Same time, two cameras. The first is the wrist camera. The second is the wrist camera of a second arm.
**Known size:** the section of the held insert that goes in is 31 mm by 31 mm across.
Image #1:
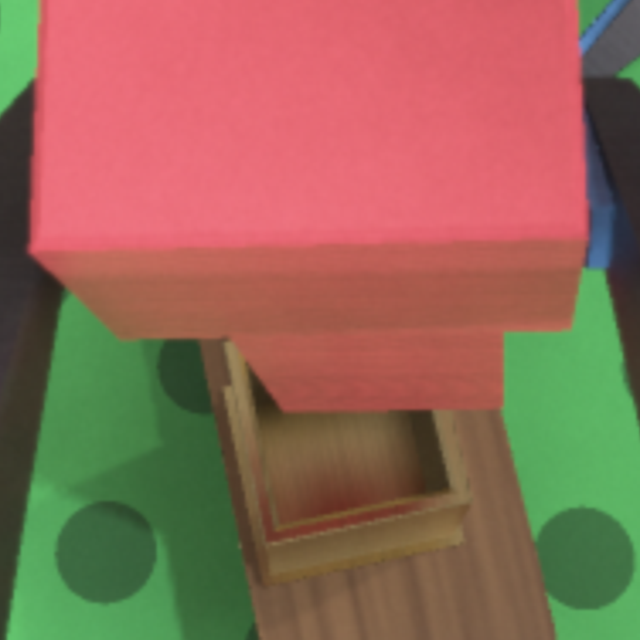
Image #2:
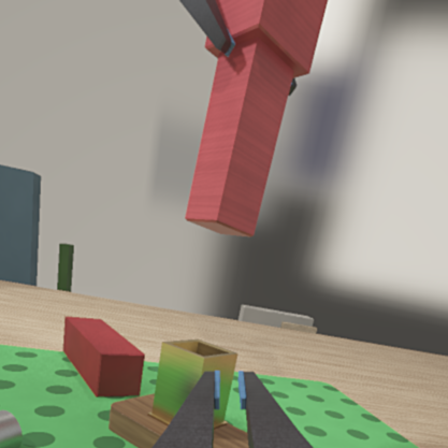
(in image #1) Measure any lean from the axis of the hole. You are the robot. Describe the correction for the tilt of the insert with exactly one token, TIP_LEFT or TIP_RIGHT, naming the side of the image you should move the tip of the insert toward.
TIP_LEFT

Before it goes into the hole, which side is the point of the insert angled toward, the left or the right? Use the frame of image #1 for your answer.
It's angled toward the right.

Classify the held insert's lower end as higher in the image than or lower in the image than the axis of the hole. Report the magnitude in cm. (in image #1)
Higher, 0.37 cm

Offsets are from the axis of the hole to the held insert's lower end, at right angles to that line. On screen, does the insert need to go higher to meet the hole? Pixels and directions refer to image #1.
No

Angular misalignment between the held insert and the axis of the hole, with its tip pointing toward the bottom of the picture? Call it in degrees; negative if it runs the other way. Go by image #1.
-1

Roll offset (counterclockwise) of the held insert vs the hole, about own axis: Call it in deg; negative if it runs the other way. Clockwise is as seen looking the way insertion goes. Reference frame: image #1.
-12

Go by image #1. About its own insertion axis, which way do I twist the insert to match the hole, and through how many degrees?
Counterclockwise, through 12 degrees.
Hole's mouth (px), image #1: [346, 420]
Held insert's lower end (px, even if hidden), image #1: [391, 305]
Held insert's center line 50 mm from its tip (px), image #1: [369, 222]
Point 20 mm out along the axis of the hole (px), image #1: [348, 400]
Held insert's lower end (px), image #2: [218, 228]
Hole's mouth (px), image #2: [200, 347]
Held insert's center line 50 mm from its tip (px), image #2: [238, 141]
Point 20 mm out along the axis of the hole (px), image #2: [205, 319]
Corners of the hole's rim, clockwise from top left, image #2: [168, 342], [198, 340], [231, 352], [203, 355]
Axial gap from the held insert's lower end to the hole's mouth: 7.74 cm
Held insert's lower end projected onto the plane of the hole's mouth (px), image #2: [197, 349]
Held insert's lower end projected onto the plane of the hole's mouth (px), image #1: [375, 400]

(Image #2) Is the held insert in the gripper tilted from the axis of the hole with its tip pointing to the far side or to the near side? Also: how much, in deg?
Near side, 5°

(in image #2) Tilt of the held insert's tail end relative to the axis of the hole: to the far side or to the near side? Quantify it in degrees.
Far side, 5°
